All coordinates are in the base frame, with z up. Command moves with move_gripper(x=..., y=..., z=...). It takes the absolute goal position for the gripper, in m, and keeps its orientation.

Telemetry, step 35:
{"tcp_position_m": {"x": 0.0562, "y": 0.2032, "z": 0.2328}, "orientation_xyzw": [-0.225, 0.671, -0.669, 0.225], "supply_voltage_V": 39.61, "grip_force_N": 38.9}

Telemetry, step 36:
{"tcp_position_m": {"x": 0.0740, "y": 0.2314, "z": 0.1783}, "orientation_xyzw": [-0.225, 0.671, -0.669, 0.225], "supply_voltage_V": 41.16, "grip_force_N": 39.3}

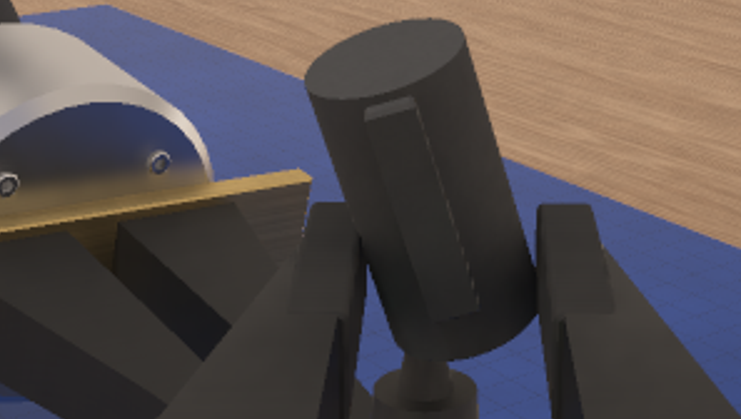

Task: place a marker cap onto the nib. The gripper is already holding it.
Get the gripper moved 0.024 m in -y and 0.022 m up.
move_gripper(x=0.0740, y=0.2074, z=0.2003)

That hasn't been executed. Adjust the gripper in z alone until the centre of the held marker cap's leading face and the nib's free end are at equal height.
move_gripper(x=0.0740, y=0.2314, z=0.1725)
